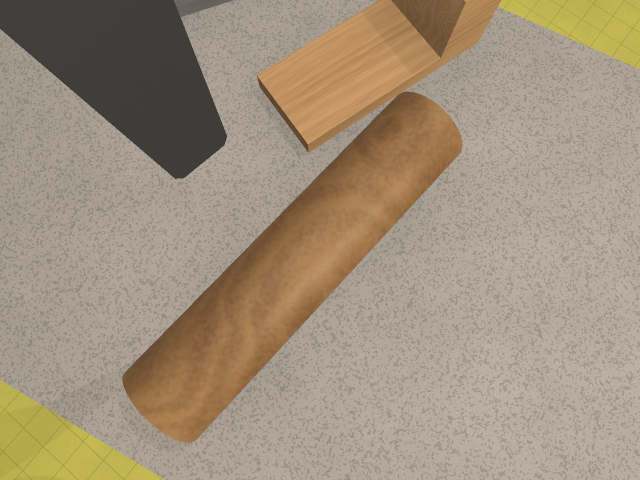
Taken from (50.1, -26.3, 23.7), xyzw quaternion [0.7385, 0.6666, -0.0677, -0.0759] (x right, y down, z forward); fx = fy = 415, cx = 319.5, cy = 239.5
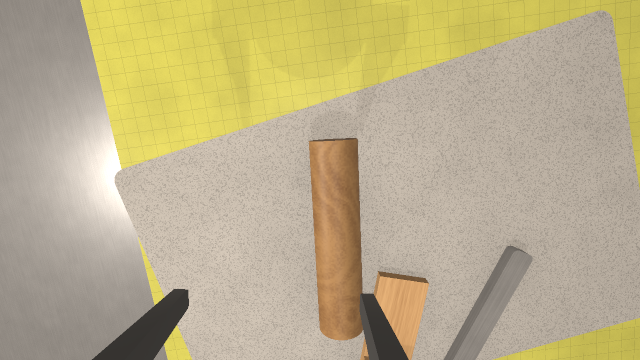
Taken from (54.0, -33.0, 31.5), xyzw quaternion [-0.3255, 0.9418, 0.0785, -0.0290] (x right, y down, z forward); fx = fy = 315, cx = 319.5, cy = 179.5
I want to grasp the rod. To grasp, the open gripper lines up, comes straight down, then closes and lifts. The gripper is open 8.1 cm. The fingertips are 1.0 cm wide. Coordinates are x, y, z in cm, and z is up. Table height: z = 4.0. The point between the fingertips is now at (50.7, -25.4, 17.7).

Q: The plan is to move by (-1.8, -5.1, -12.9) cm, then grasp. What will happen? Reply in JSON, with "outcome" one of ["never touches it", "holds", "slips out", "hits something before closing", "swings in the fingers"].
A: {"outcome": "holds"}

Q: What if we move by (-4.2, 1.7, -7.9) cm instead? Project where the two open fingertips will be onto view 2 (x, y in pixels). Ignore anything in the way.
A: (265, 289) and (374, 292)

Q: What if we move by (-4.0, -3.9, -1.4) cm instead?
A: (307, 272) and (465, 276)

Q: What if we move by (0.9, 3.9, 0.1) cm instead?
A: (126, 347) and (294, 350)

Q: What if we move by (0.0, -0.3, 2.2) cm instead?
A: (170, 320) and (372, 325)

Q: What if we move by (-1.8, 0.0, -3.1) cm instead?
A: (236, 286) and (377, 289)

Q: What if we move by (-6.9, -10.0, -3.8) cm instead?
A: (413, 203) and (553, 206)

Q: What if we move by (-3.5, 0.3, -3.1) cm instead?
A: (256, 306) and (395, 309)

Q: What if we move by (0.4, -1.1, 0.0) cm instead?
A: (194, 275) and (367, 279)
